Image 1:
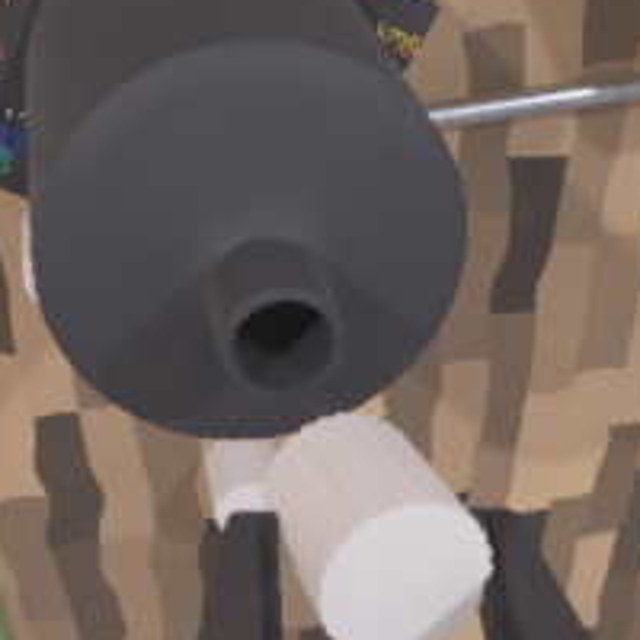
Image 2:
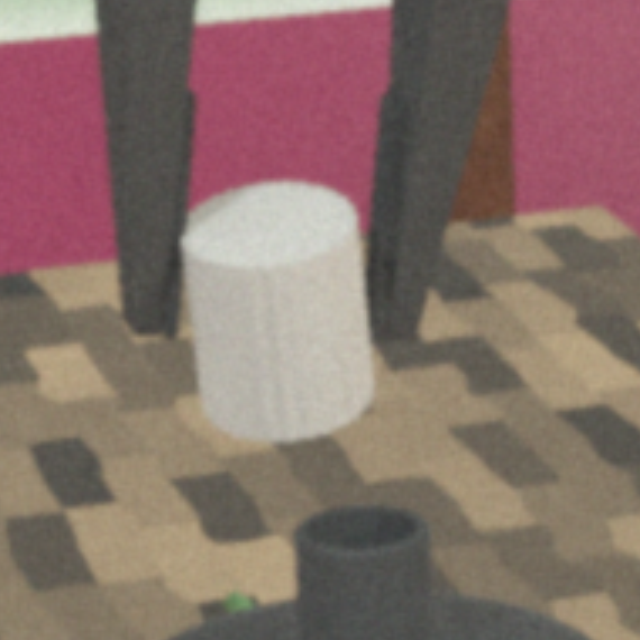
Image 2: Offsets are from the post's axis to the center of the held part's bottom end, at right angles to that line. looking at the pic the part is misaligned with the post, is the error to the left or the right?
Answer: to the left

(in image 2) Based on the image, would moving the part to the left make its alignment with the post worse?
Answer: Yes

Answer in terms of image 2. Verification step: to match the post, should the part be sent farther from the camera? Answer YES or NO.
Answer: NO

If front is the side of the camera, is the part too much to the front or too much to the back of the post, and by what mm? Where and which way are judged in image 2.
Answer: Too much to the back, 11 mm.

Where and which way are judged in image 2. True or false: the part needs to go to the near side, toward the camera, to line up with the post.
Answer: True

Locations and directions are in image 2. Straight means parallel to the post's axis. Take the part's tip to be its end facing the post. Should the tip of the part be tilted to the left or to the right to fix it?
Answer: The tip should be tilted to the left.

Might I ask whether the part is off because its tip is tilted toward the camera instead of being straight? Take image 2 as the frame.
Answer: No
